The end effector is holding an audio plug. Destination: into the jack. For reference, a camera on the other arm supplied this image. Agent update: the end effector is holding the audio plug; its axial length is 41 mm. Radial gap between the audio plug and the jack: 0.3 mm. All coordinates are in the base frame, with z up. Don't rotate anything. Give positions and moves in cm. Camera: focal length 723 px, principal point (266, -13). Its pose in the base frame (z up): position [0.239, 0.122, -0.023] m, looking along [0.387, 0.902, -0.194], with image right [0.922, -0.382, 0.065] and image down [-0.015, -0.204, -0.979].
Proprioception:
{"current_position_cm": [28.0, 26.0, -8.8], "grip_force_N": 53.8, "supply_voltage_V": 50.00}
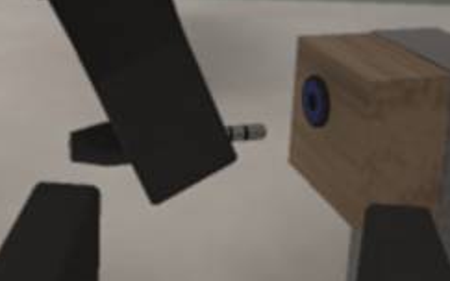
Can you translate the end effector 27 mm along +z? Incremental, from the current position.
[0.0, 0.0, 2.7]
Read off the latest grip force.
53.8 N
